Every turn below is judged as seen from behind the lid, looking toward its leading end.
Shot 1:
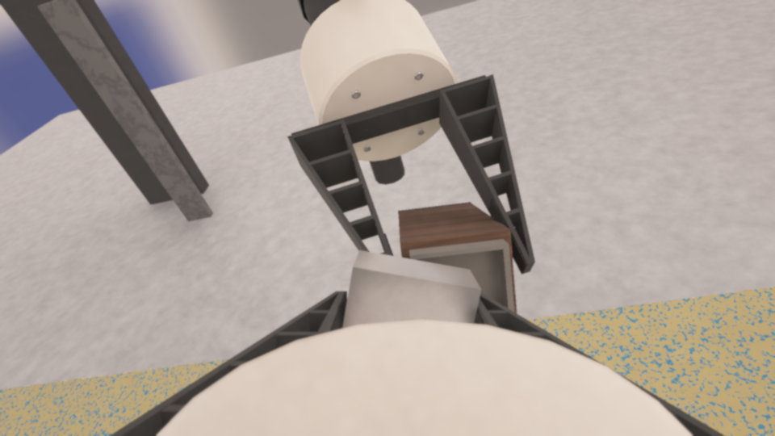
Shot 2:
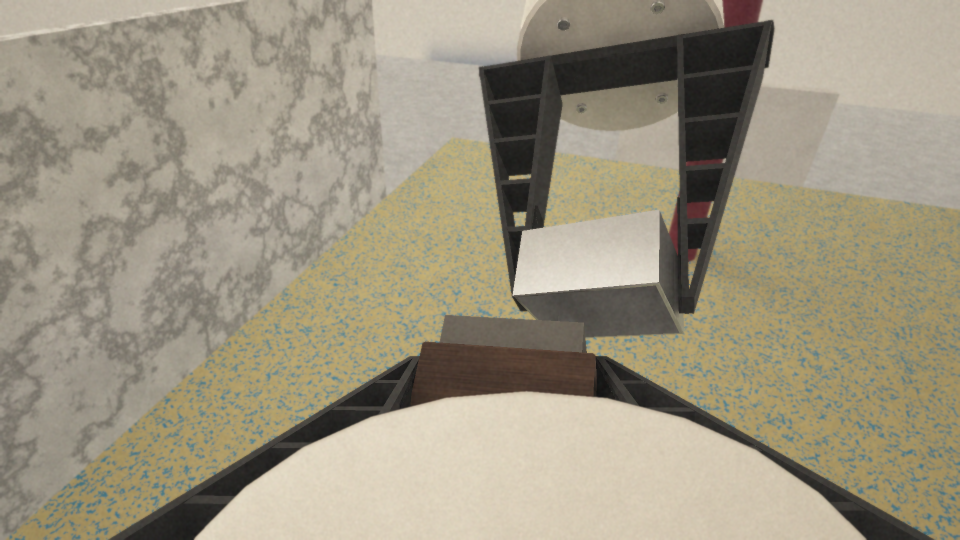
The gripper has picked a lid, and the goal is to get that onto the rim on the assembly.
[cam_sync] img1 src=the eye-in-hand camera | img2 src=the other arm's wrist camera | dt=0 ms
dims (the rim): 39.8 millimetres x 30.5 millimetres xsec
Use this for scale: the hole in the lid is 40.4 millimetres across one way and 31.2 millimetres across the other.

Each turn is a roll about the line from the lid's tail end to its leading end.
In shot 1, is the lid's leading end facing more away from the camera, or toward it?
Away
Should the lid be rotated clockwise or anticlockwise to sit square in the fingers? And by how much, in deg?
Anticlockwise, 10°
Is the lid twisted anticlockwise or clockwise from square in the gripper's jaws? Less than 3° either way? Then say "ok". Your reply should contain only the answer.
Clockwise
